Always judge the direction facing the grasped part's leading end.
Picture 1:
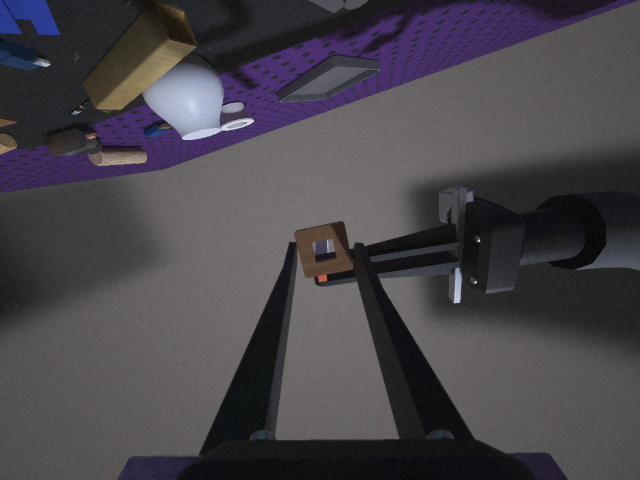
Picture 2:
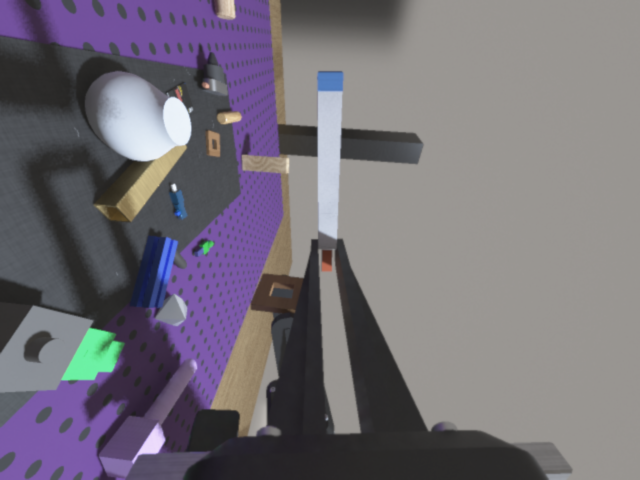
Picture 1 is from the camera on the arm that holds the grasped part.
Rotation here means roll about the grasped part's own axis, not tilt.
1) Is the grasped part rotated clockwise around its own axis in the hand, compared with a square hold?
Yes
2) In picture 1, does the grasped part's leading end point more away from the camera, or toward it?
Away
